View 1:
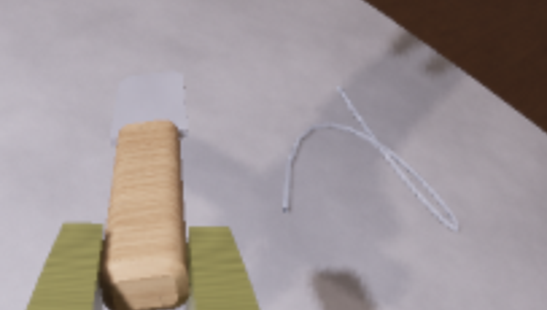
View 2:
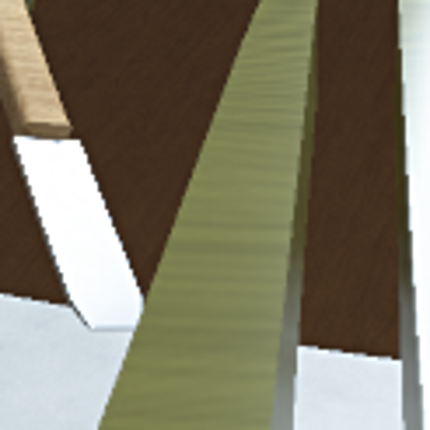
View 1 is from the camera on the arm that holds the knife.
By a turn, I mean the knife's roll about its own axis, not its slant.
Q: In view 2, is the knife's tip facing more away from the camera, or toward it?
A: Toward
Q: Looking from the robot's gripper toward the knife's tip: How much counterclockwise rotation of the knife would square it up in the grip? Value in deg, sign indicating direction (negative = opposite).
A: -9
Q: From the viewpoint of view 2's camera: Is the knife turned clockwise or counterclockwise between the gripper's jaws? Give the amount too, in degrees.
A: Clockwise, 9°
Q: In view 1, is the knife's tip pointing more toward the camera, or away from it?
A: Away
